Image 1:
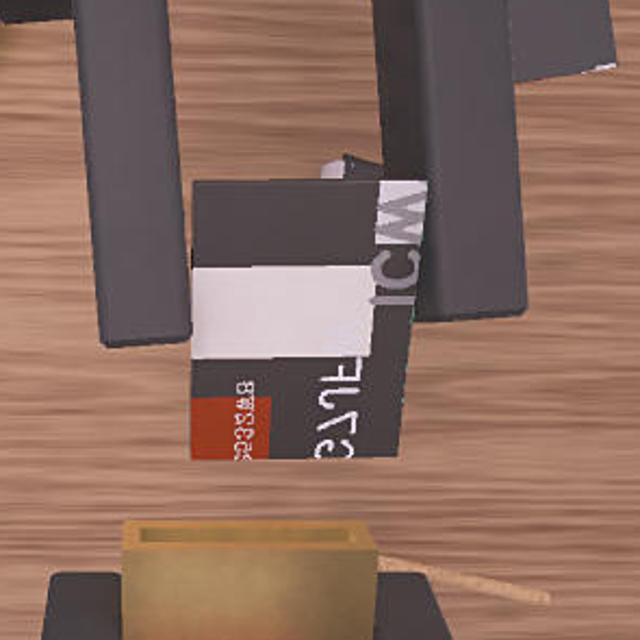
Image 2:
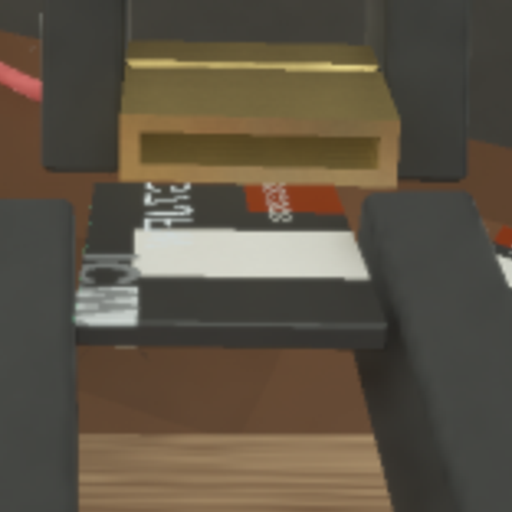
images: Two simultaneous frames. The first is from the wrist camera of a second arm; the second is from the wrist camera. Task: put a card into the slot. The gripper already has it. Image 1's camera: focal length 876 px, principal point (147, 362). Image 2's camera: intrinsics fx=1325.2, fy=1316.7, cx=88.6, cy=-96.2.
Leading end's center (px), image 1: (292, 455)
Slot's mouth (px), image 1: (246, 534)
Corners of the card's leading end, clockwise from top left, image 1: (189, 452), (392, 449), (397, 458), (190, 461)
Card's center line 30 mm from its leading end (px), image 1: (307, 199)
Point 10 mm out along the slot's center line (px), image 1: (249, 455)
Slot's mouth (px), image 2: (258, 150)
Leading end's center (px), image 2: (213, 193)
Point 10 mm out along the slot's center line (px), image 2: (264, 194)
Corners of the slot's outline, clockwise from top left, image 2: (139, 131), (380, 137), (378, 170), (139, 163)
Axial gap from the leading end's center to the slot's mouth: 10.1 mm
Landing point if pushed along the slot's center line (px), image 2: (211, 149)
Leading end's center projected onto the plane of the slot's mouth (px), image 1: (289, 534)

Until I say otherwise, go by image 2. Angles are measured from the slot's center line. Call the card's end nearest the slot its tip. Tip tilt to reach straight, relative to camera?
7.6° toward the camera.

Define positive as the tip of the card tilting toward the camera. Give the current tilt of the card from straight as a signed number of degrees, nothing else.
-7.6

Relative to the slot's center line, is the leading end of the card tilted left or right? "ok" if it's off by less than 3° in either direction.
ok

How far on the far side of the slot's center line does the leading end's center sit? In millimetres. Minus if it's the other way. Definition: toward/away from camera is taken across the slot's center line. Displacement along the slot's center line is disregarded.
-0.6

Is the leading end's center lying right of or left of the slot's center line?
Left

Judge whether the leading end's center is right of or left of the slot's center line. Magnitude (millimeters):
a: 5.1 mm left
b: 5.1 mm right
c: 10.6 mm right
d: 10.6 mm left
a
